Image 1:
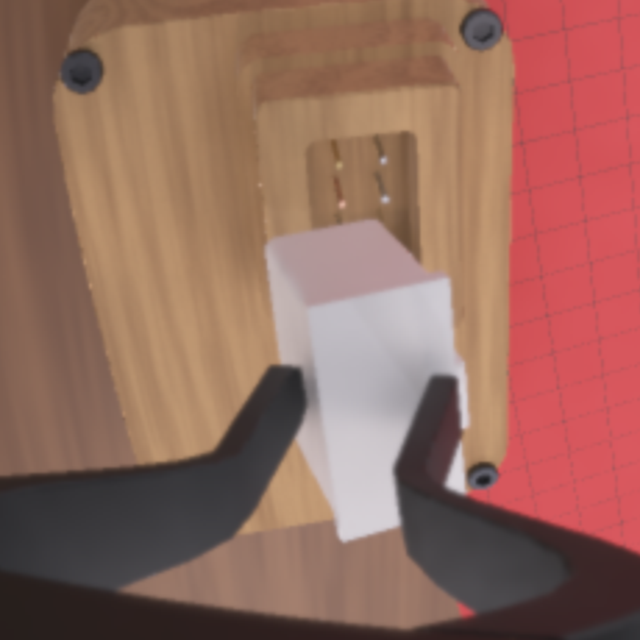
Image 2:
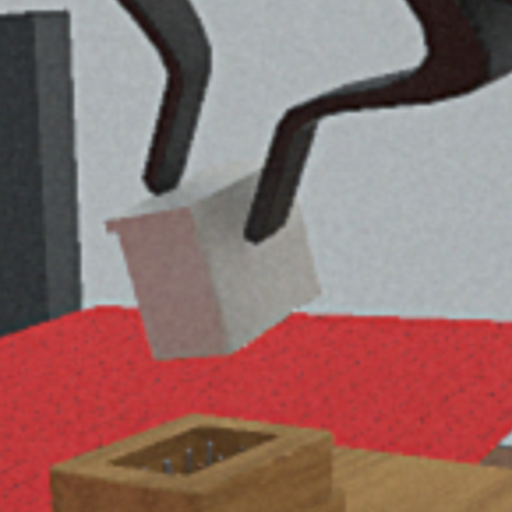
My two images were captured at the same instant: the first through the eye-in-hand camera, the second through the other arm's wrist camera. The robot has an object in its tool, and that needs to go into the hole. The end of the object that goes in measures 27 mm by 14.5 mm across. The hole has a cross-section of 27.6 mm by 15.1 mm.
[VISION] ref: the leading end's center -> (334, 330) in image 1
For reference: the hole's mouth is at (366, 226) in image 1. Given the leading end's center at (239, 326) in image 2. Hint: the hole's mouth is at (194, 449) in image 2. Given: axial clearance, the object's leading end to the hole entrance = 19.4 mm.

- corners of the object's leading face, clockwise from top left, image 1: (263, 238), (380, 216), (399, 411), (292, 438)
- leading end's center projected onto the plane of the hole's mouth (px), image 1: (316, 246)
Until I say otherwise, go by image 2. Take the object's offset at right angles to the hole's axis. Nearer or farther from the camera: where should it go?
farther
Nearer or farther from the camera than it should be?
nearer
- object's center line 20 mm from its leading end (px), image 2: (204, 198)
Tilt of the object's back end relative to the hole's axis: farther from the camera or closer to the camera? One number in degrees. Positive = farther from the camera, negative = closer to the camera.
-3.9
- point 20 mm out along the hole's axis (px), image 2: (190, 321)
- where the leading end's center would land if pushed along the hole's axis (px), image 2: (241, 451)
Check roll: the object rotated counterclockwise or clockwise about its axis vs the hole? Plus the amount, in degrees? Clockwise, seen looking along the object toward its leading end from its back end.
clockwise, 1.1 degrees
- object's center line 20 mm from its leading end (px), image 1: (385, 406)
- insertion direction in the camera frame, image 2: [0.06, 0.97, 0.24]
